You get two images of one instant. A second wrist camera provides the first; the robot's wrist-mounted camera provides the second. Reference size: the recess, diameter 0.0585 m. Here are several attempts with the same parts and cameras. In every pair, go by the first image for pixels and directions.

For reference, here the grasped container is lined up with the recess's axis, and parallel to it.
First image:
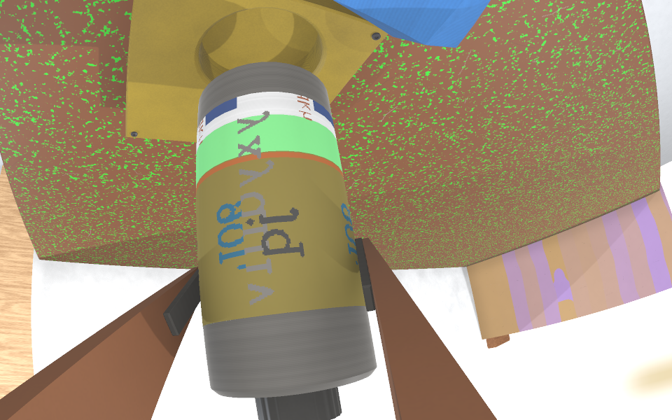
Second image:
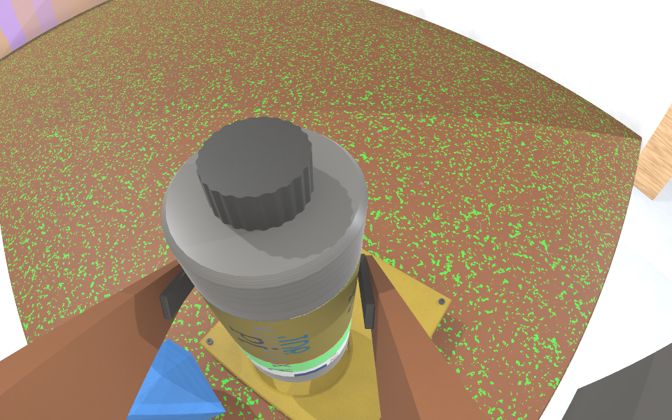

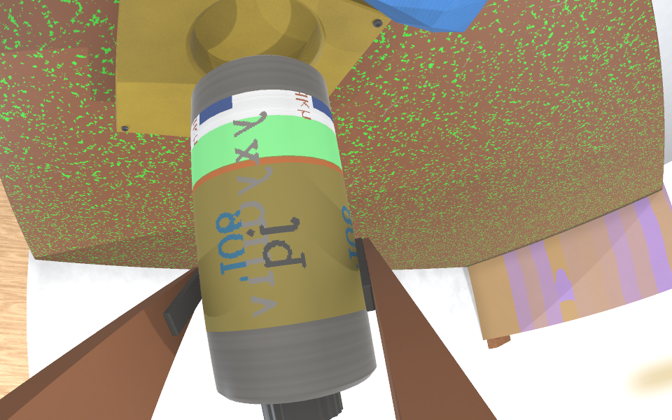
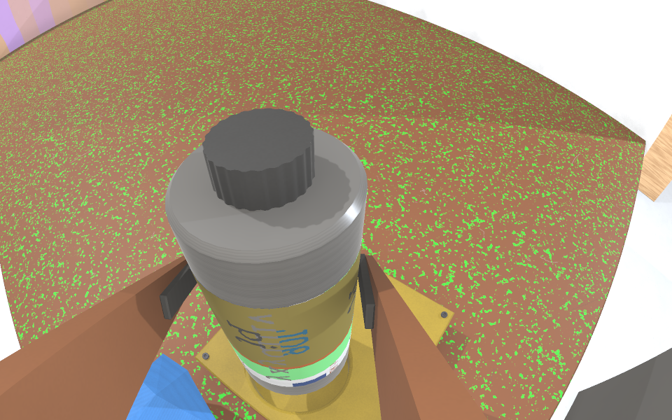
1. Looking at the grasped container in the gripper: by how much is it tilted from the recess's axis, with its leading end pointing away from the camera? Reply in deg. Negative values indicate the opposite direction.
-6

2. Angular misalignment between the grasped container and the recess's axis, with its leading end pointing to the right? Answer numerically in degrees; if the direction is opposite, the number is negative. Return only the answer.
-1

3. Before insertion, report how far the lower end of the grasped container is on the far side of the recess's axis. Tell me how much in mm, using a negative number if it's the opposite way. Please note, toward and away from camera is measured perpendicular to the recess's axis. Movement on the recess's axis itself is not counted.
3
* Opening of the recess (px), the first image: [255, 47]

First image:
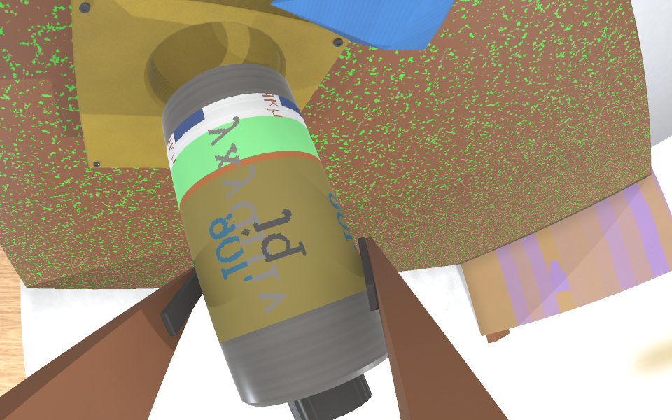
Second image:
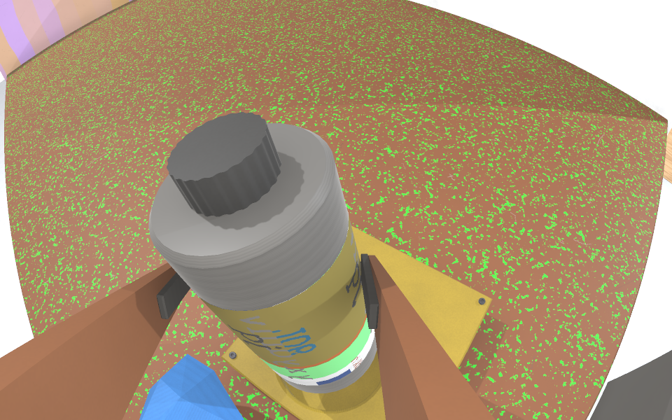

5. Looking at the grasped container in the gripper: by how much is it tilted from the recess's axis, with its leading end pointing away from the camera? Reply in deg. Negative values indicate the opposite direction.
-2

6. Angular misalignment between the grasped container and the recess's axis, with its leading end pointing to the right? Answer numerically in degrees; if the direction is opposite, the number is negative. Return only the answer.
-9

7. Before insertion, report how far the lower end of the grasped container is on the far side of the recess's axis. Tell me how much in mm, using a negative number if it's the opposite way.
3
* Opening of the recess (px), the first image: [215, 77]
